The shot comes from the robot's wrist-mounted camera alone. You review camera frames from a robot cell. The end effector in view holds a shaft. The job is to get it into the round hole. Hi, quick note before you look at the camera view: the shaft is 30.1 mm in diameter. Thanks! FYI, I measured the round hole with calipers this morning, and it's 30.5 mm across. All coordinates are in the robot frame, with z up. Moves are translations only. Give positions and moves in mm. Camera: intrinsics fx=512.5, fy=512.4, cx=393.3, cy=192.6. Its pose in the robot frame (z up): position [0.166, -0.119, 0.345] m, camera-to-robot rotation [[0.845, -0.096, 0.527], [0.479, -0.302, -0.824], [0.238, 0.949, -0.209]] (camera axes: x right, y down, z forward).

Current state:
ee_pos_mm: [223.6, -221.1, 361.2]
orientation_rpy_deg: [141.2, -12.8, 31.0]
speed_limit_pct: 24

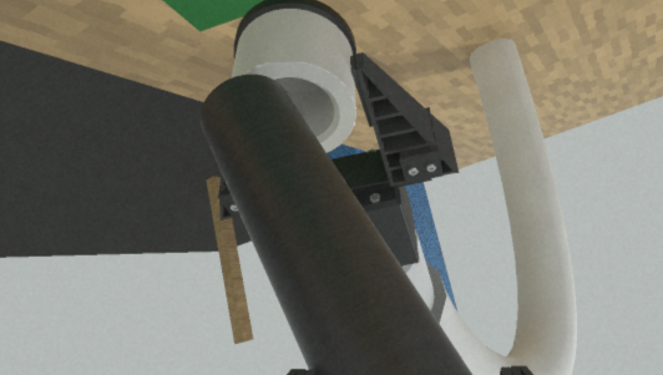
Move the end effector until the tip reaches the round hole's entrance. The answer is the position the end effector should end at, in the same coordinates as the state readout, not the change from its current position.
[242.8, -228.5, 358.3]
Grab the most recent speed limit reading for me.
24%
